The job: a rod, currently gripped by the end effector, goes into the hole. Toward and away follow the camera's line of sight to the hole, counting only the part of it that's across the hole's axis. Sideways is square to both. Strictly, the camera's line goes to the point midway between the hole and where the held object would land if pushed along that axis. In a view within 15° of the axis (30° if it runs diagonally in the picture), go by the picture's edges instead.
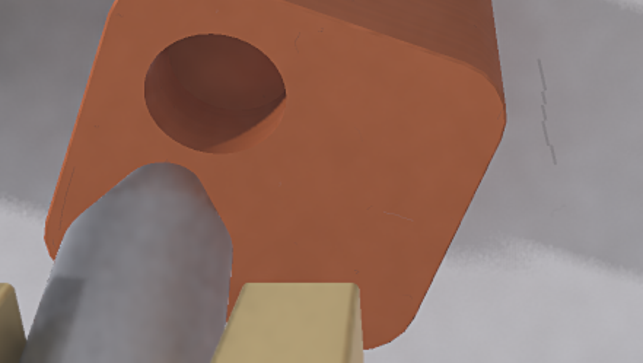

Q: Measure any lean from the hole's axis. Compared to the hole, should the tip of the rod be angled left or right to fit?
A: Right.

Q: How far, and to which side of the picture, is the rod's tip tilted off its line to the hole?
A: 8° to the left

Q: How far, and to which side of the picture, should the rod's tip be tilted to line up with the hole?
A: 8° to the right

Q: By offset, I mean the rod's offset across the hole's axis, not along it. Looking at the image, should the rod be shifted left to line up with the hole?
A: No

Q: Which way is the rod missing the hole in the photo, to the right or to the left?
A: It's missing it to the left.
